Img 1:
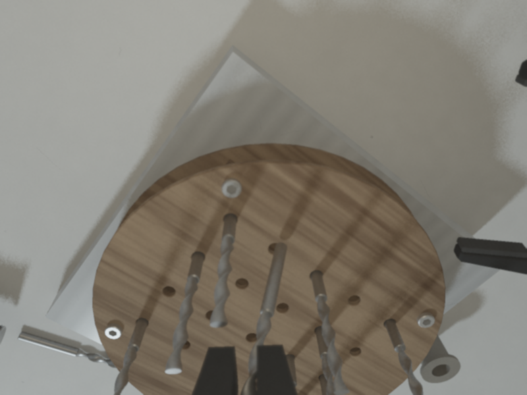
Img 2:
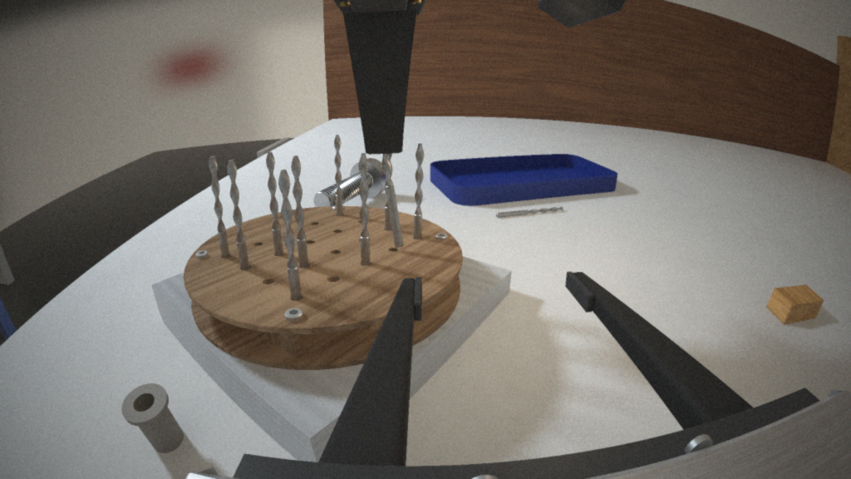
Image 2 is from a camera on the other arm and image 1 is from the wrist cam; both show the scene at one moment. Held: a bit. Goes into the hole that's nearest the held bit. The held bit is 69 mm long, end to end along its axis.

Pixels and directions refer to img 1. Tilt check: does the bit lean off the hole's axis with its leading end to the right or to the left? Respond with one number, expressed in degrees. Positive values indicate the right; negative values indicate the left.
12
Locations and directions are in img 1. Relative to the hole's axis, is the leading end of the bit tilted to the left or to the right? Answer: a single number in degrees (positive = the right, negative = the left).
12
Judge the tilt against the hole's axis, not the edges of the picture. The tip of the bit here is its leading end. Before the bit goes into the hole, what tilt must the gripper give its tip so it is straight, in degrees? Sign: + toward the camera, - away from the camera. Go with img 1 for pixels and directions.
-9°
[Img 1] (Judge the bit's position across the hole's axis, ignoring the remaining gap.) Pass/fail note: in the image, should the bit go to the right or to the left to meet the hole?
To the left
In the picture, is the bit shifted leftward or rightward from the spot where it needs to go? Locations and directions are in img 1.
It's shifted rightward.
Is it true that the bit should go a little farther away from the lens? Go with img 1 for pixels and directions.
Yes
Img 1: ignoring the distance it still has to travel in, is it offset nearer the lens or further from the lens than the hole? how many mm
nearer the lens, 3 mm
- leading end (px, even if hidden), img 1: x=281, y=246
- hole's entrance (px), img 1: x=275, y=248
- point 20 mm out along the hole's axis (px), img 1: x=277, y=283
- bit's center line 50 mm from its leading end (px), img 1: x=253, y=372
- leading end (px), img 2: x=399, y=246
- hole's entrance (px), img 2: x=393, y=249
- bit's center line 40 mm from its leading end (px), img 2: x=386, y=167
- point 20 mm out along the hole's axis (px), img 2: x=393, y=212
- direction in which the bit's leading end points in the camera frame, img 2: [0.15, 0.97, 0.19]
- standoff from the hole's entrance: 0.002 m
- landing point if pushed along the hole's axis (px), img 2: x=399, y=251
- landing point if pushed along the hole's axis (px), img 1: x=281, y=242
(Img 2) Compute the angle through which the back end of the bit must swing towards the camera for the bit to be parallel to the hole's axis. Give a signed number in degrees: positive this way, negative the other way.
12
